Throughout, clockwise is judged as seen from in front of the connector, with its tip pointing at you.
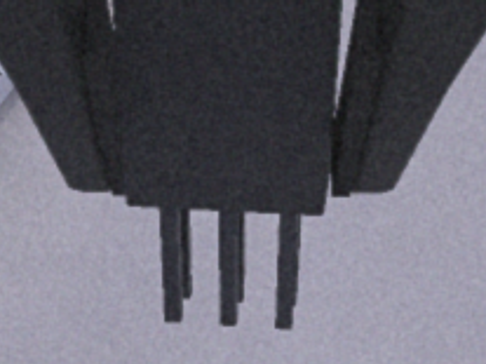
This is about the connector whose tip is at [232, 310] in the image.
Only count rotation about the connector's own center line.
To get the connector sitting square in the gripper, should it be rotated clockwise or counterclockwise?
clockwise
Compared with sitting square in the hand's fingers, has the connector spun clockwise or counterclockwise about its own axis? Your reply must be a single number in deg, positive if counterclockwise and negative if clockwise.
7.4
